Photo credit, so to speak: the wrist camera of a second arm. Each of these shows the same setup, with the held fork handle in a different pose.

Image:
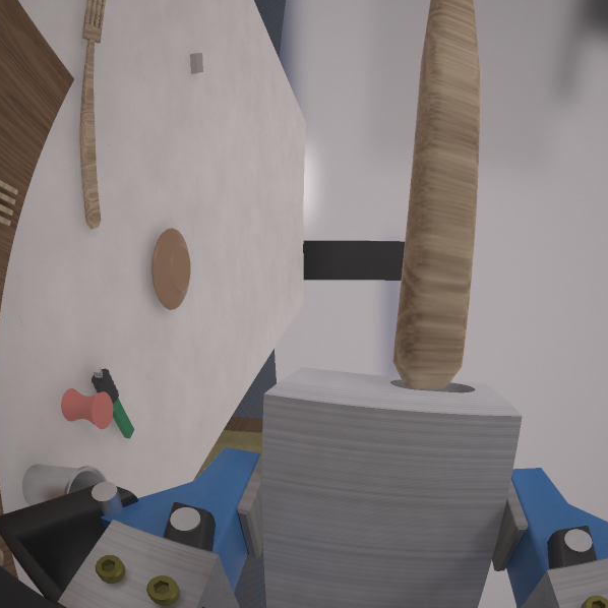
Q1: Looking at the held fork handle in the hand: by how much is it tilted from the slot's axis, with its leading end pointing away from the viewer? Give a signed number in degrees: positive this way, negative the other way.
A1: 1
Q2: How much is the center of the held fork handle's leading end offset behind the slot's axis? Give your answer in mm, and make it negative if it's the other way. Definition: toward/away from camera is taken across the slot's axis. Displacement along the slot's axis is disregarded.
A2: -2.0
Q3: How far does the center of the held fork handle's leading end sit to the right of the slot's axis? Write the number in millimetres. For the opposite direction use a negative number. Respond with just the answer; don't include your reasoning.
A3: -1.4
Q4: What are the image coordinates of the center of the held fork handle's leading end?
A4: [425, 386]
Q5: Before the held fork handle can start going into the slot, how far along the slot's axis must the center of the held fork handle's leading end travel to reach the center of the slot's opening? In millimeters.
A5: 0.2 mm

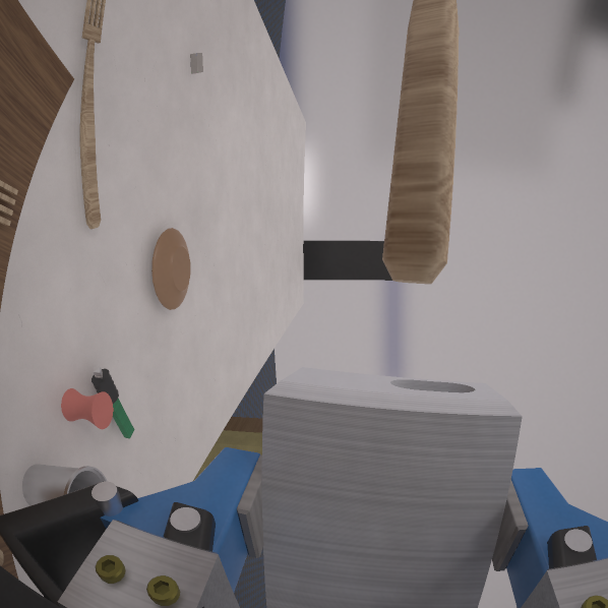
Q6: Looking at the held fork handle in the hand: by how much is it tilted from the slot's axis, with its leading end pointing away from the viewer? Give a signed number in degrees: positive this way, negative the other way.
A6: -1
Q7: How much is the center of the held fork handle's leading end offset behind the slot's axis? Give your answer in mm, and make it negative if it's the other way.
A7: 3.4
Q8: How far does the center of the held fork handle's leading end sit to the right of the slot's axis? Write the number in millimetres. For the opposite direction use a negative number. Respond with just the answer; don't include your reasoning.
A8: -5.7
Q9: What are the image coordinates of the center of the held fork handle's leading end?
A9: [412, 282]
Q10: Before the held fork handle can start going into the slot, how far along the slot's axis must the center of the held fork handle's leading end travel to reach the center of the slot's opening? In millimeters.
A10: 18.7 mm

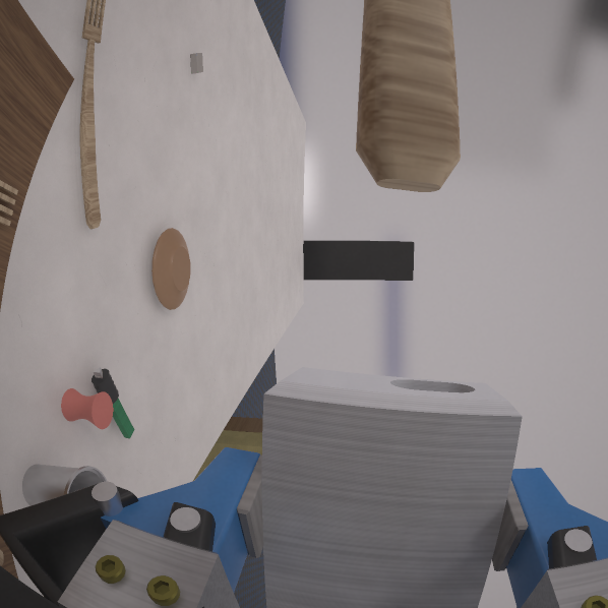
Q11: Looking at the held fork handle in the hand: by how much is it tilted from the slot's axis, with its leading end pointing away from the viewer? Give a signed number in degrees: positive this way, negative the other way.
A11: 2
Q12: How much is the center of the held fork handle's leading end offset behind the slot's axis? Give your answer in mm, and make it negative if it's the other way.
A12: -25.6
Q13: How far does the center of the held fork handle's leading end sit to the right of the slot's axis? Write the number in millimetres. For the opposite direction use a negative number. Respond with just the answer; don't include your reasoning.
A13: -5.7
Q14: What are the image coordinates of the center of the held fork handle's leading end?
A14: [409, 185]
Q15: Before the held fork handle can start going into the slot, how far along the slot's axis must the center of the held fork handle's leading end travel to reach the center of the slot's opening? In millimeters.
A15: 27.6 mm

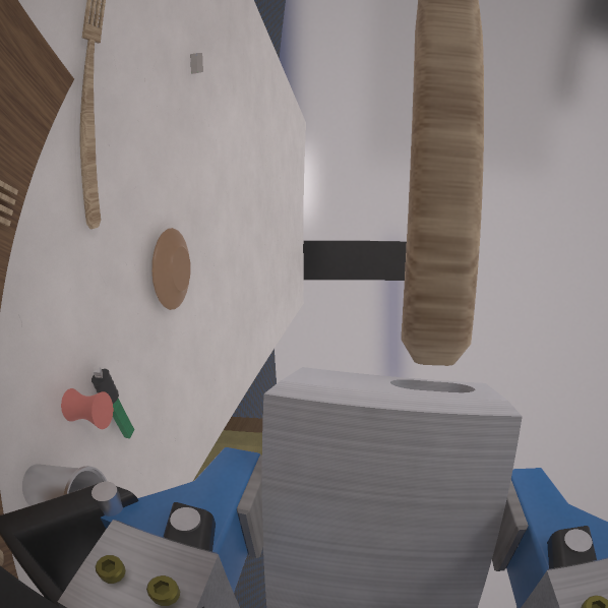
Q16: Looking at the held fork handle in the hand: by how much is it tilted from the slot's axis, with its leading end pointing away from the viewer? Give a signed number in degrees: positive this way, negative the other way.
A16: 12
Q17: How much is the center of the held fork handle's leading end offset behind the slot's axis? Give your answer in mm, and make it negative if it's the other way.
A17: 1.7
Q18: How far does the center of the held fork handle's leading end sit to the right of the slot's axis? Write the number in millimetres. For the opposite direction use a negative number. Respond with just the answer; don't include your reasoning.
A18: -0.2
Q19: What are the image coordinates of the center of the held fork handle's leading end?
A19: [434, 361]
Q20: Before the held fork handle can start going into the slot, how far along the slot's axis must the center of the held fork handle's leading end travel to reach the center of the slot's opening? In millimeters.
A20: 4.2 mm

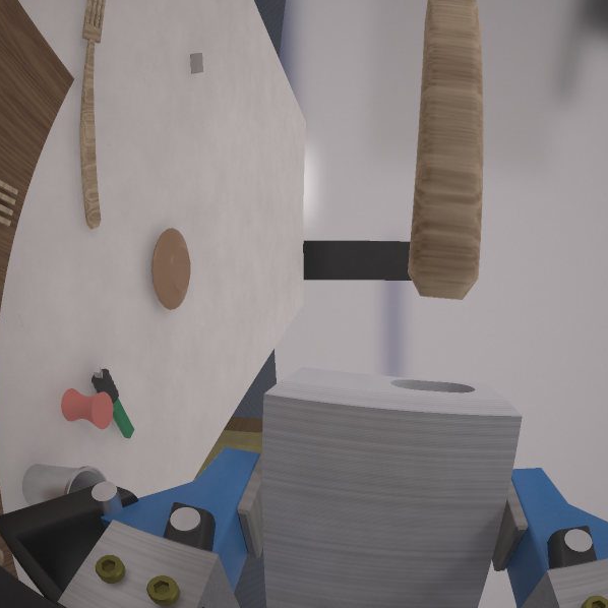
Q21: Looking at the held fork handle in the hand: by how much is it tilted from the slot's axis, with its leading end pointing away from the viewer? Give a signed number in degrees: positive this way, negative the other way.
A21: 0
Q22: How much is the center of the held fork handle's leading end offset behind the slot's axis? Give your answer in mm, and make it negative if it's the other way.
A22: 0.0
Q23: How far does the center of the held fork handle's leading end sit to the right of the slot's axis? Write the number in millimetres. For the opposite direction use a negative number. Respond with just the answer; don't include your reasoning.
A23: 0.0
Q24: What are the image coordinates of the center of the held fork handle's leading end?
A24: [441, 297]
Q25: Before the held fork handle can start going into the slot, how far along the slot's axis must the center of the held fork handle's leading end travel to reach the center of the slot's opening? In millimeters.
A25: 16.0 mm

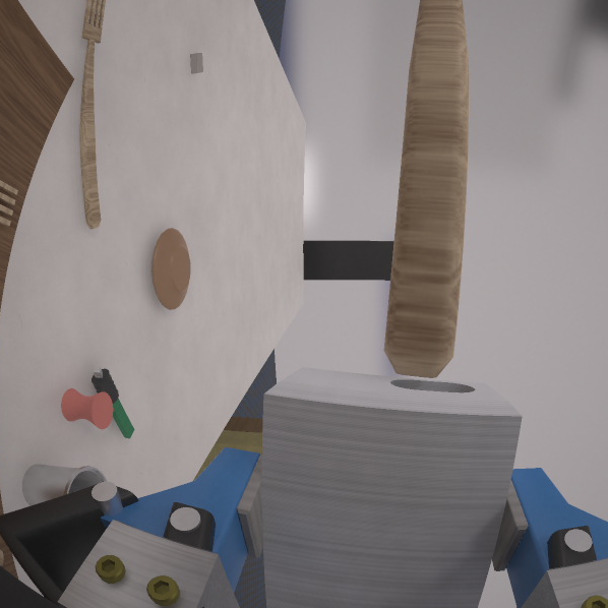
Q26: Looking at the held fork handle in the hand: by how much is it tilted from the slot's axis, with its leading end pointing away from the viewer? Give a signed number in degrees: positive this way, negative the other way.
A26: 1
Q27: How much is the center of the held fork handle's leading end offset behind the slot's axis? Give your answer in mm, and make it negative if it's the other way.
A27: 1.2
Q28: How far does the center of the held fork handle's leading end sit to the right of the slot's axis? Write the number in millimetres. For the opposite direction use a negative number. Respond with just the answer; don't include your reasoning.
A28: -3.3
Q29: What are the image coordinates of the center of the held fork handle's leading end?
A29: [416, 374]
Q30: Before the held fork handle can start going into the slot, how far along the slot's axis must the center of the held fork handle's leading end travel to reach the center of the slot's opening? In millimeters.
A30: 1.6 mm

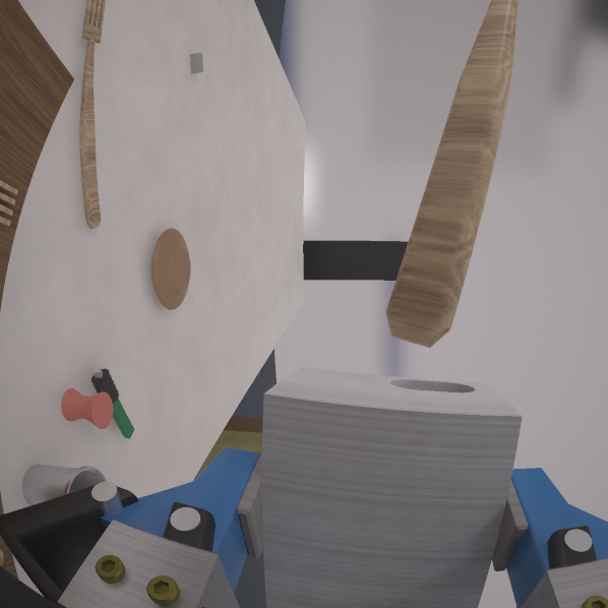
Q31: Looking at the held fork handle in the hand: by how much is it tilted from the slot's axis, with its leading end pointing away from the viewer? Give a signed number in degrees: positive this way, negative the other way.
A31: -9
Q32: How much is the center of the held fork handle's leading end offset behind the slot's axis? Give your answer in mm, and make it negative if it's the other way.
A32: 1.1
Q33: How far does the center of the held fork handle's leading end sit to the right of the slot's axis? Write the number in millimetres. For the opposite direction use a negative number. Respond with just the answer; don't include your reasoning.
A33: -4.8
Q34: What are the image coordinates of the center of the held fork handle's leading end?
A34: [410, 341]
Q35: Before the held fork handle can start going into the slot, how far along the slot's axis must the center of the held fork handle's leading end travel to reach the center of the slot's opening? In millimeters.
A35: 7.6 mm
